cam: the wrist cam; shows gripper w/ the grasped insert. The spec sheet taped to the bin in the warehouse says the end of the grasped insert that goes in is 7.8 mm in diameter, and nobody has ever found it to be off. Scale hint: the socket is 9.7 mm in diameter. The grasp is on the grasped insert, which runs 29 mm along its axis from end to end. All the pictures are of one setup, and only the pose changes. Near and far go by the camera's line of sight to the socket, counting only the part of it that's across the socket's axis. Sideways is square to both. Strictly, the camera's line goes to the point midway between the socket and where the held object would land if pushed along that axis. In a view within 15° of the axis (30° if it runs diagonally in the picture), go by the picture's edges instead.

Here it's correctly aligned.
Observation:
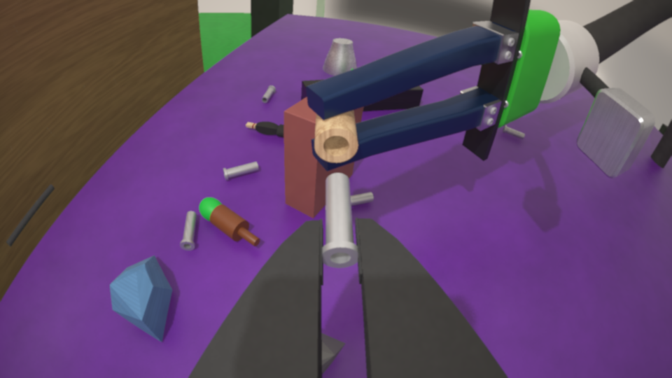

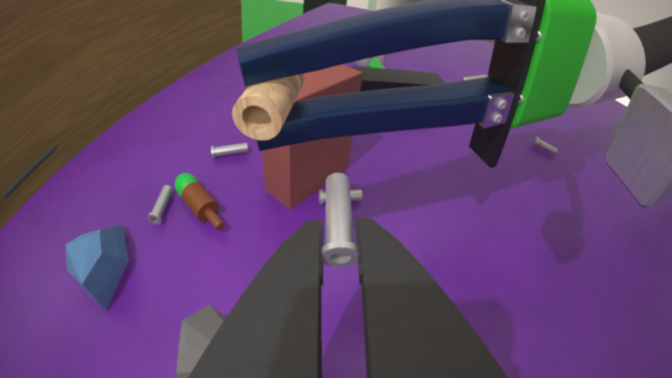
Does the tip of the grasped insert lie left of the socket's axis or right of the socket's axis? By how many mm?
right, 31.0 mm
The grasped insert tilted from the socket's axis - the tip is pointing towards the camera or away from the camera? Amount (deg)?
away, 4°
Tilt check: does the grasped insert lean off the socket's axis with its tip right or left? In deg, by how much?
left, 9°
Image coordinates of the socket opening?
x=256, y=118
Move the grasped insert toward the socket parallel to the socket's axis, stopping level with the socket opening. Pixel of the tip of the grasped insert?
x=338, y=178

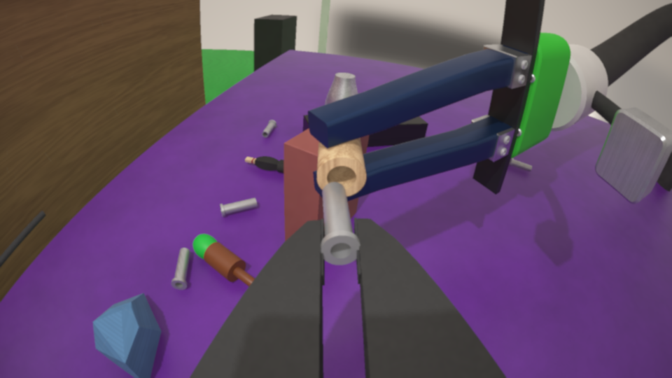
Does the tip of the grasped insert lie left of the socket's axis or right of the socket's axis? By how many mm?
left, 2.7 mm
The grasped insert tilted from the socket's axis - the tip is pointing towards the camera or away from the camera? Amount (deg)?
away, 7°
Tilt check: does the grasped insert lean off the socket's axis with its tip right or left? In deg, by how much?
left, 3°
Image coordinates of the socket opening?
x=341, y=178
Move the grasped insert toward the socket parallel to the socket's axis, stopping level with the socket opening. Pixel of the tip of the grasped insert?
x=333, y=190

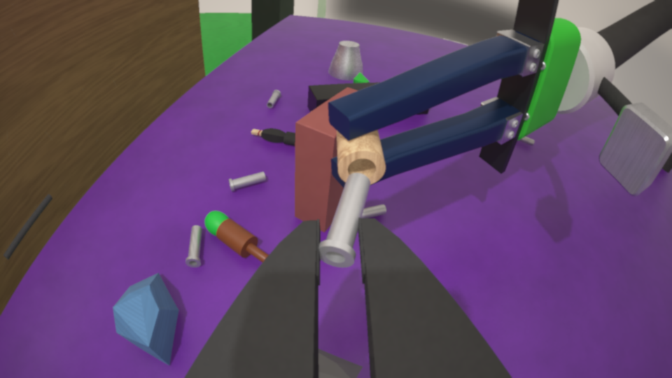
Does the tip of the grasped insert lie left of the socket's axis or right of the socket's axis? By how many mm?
left, 1.5 mm
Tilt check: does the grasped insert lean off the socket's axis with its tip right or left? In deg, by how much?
right, 16°
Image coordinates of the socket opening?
x=361, y=169
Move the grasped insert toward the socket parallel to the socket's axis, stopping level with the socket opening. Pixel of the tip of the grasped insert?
x=357, y=169

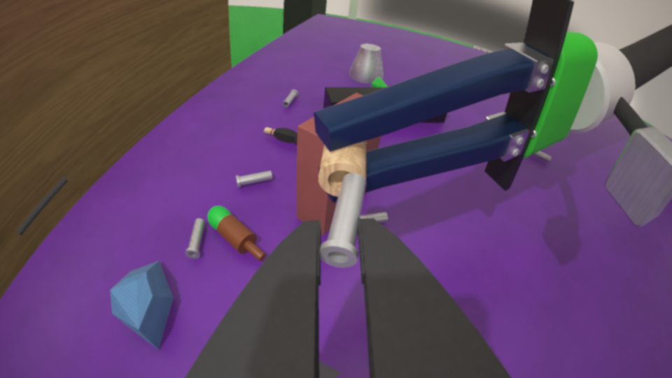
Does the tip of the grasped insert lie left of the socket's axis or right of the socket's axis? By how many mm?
right, 4.2 mm
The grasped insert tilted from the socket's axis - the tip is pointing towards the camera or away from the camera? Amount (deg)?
0°
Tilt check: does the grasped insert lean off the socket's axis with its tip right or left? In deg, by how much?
right, 6°
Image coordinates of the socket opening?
x=341, y=180
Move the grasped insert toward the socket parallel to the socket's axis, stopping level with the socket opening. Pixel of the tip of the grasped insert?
x=354, y=175

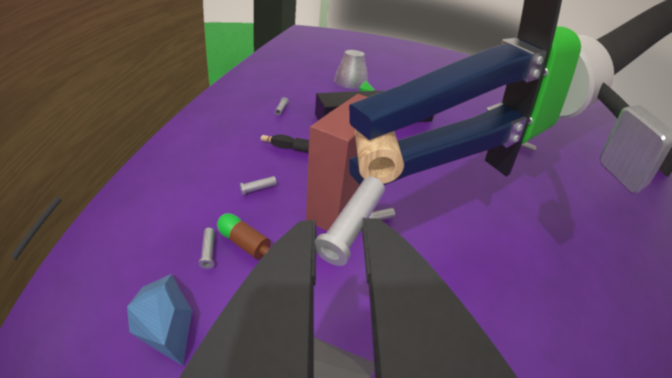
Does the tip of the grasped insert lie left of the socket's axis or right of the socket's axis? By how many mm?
left, 3.8 mm
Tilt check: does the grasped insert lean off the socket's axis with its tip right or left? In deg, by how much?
right, 29°
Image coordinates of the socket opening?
x=381, y=167
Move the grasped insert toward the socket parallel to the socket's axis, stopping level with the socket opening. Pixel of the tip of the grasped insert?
x=369, y=162

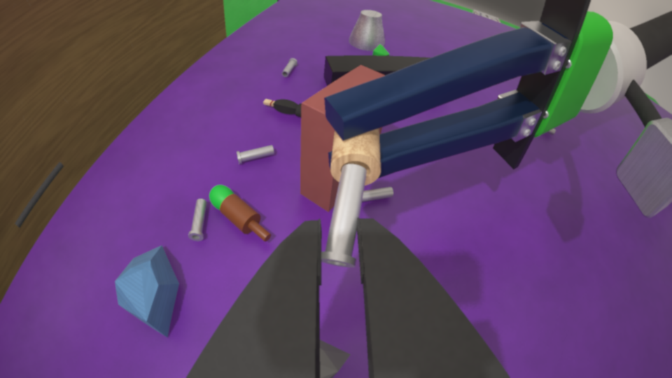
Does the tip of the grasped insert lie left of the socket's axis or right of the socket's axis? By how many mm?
left, 0.3 mm
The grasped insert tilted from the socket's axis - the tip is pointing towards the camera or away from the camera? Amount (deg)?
towards, 15°
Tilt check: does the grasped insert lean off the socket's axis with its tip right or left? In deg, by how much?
right, 8°
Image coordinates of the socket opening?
x=355, y=171
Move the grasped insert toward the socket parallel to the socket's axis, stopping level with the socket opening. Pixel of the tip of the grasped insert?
x=354, y=163

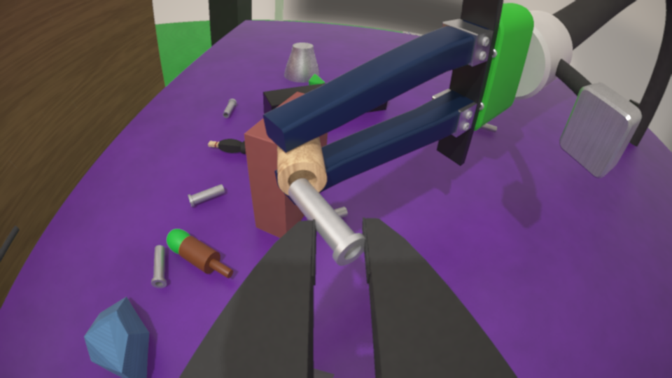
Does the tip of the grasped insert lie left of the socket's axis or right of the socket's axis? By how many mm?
left, 1.4 mm
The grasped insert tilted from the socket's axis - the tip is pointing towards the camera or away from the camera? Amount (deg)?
0°
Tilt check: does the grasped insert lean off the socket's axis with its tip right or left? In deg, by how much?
left, 26°
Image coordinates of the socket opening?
x=302, y=180
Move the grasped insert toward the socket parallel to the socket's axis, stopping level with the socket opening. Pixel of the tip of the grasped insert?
x=298, y=181
